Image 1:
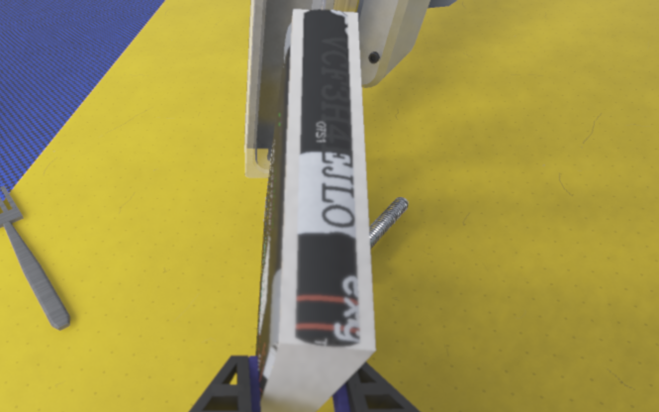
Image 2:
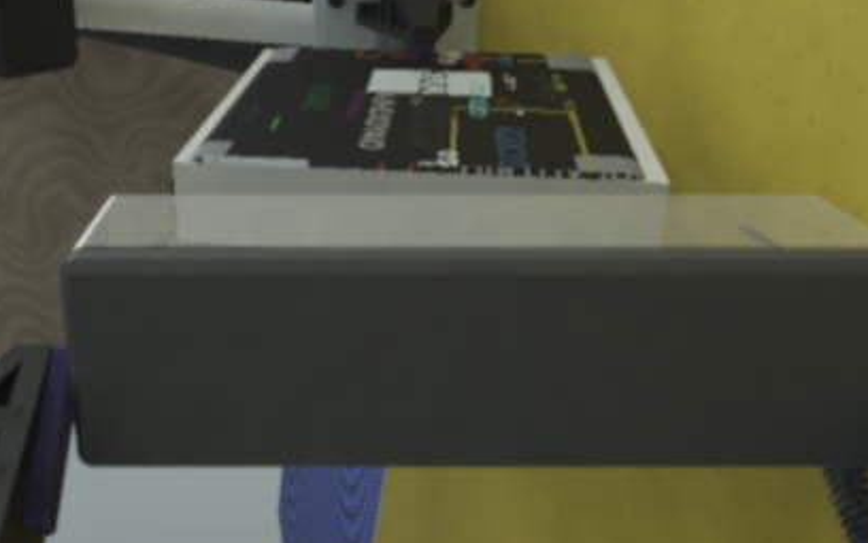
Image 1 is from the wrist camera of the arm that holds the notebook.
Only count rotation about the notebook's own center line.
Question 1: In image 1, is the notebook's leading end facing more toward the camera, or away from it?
away
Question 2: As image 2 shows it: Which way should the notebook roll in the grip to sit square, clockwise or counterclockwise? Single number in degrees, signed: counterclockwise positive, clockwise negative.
0
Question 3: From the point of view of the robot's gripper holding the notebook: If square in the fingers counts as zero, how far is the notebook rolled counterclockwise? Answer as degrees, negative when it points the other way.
0
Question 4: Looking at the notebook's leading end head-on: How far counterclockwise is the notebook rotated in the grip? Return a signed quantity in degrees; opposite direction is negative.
0
